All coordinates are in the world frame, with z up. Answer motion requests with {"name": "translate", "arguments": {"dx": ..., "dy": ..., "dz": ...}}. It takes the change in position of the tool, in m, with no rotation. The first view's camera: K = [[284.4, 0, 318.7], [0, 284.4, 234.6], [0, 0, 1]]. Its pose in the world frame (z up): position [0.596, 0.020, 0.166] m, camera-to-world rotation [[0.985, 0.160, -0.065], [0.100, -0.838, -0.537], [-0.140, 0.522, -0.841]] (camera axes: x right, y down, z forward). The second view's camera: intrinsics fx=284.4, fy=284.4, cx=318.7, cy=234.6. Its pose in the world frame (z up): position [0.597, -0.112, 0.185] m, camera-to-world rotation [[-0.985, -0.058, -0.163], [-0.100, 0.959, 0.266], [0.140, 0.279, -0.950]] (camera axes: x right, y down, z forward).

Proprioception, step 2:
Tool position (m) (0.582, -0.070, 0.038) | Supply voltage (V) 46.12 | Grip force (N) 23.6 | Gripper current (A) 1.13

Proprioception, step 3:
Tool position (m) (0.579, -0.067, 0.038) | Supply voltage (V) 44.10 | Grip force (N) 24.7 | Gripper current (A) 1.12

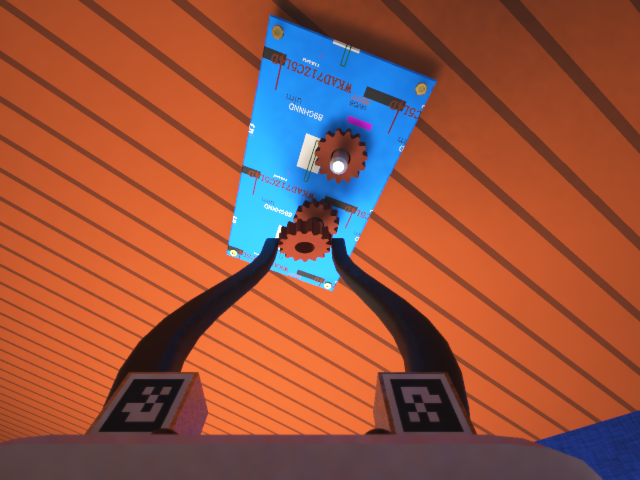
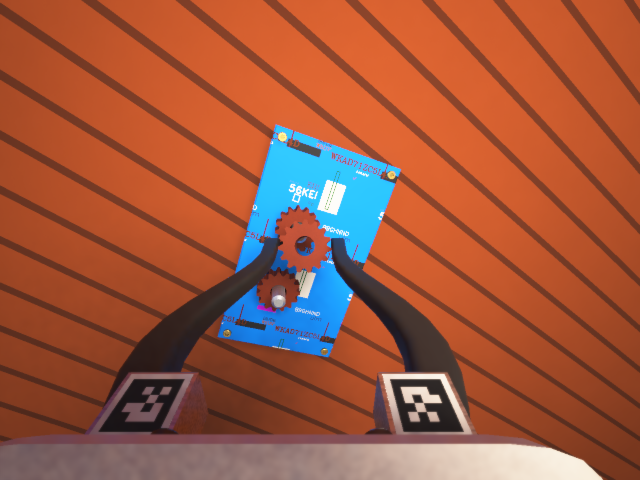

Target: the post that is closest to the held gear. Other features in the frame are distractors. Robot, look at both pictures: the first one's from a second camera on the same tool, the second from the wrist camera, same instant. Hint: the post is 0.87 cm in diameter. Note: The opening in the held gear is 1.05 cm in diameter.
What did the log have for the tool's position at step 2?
(0.582, -0.070, 0.038)

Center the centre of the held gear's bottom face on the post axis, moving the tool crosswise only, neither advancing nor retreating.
{"name": "translate", "arguments": {"dx": 0.003, "dy": -0.004, "dz": 0.000}}
